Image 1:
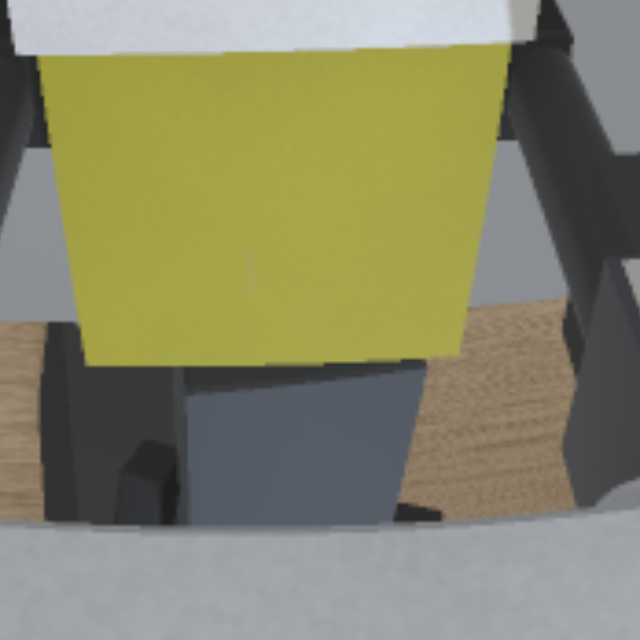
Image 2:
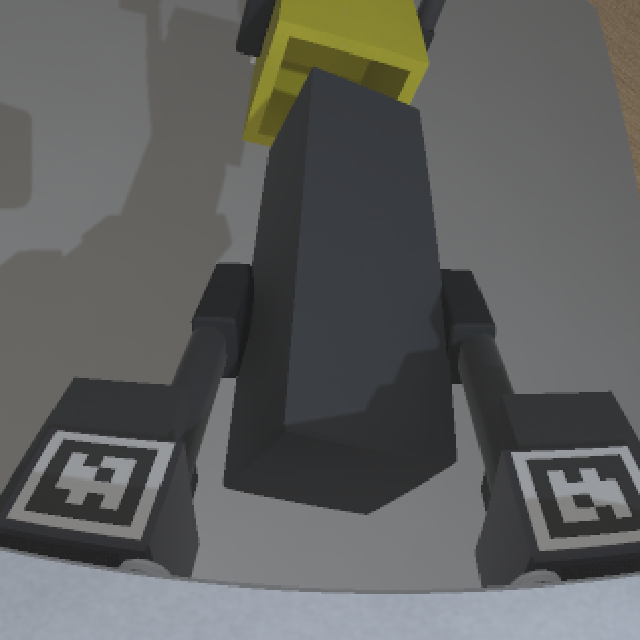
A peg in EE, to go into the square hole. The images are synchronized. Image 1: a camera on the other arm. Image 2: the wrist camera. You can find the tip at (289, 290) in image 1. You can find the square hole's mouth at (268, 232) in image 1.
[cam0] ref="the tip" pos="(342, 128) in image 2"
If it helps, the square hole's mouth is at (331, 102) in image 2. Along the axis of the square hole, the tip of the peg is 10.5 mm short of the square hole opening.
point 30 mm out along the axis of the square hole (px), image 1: (267, 380)
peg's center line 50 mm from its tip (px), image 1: (275, 492)
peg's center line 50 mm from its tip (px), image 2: (339, 280)
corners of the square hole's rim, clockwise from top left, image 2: (289, 36), (410, 71), (367, 160), (258, 133)
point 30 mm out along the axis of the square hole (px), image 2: (331, 177)
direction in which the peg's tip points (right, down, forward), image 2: [0.06, -0.74, 0.67]
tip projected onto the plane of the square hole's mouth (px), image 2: (341, 104)
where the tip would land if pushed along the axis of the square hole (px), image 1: (291, 233)
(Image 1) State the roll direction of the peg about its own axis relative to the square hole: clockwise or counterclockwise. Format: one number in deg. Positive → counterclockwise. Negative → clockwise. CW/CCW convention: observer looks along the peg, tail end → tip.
-7
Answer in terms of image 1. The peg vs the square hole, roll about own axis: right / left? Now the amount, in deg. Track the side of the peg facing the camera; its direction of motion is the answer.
right, 7°
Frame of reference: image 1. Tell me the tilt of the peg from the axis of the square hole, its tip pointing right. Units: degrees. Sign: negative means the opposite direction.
1
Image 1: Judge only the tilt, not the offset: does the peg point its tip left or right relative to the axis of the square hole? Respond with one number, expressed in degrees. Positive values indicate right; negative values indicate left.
1
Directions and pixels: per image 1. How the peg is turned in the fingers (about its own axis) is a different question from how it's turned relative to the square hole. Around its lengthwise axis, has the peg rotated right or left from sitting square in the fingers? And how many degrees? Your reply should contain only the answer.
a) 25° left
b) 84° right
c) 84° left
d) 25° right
d
